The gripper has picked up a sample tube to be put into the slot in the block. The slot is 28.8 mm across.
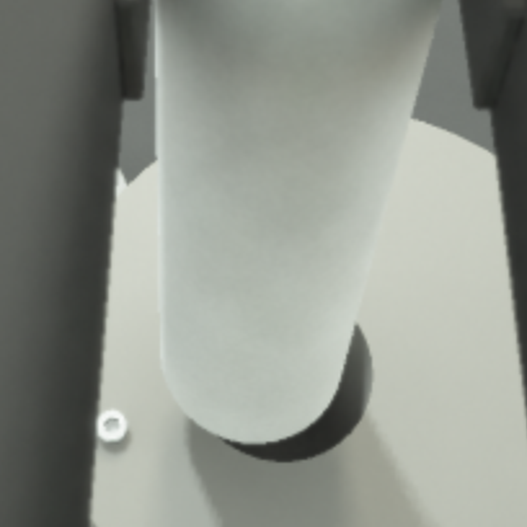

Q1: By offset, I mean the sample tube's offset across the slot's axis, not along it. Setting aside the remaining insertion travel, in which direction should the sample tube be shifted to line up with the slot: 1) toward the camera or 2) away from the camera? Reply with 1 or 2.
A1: 2
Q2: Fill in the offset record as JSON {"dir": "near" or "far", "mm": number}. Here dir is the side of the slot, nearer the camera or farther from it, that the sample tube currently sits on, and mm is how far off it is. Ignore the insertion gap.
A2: {"dir": "near", "mm": 1.9}
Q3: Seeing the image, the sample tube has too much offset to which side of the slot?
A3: The left
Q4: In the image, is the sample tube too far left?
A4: Yes
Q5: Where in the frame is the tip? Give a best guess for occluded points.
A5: x=251, y=353
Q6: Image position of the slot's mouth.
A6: x=278, y=365
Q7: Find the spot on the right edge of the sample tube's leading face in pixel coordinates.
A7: x=332, y=367
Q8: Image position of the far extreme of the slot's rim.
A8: x=290, y=279
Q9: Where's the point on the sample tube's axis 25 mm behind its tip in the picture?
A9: x=260, y=275
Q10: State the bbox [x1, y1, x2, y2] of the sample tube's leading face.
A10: [169, 277, 332, 435]
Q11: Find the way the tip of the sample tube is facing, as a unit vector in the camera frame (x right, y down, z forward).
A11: [-0.01, 0.66, 0.75]
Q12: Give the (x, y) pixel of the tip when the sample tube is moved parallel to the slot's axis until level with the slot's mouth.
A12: x=248, y=372
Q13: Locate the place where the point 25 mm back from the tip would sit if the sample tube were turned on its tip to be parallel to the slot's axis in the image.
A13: x=260, y=275
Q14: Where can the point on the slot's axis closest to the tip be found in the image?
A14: x=282, y=346
